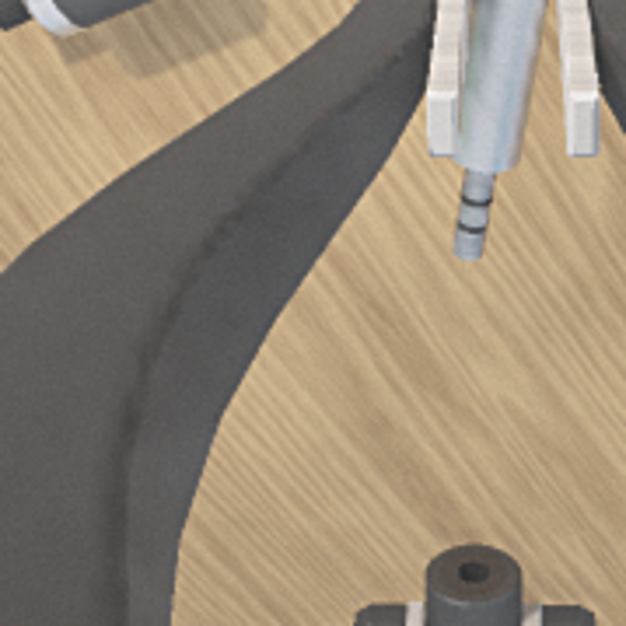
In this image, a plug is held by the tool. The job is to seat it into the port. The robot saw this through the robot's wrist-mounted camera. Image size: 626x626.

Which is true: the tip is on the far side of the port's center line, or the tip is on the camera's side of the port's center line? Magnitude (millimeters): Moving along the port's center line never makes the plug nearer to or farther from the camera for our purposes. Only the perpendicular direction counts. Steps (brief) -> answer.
Tip at [467, 254], port at [473, 572]
Gap along the axis ≈ 45.4 mm
Pushed straight in, it lands at [474, 566]
Its miss has a component of 6.4 px away from the camera
Scale that way ≈ 5.17 px/mm
Offset = 6.4 / 5.17 = 1.2 mm
Answer: far side, 1.2 mm
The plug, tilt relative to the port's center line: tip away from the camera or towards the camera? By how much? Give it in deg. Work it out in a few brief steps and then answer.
If it were straight, the plug would be seen about 60° from end-on
It's seen about 52° from end-on
Its tail end leans 60 - 52 = 8° towards the camera, so its tip points away from the camera
Answer: away, 8°
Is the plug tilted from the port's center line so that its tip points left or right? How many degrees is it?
left, 8°
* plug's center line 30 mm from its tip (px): [505, 19]
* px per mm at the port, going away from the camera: 5.2
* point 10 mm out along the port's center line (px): [471, 511]
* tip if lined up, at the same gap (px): [466, 260]
